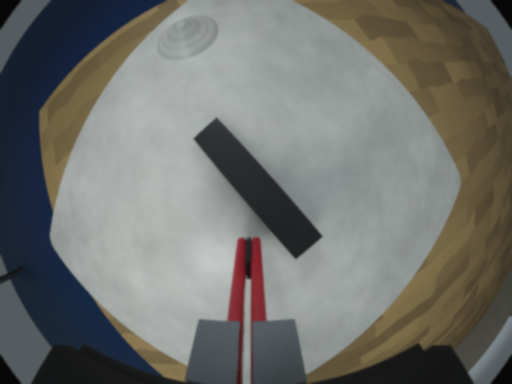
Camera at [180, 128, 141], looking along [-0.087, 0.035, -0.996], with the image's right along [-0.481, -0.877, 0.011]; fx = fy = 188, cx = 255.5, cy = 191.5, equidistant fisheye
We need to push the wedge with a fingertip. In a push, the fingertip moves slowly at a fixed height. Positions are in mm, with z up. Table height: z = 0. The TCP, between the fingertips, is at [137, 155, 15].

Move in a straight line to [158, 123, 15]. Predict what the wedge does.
It slides, and turns counterclockwise by about 20° (seen from above).

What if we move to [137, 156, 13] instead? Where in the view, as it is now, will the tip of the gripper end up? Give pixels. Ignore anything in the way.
[248, 244]
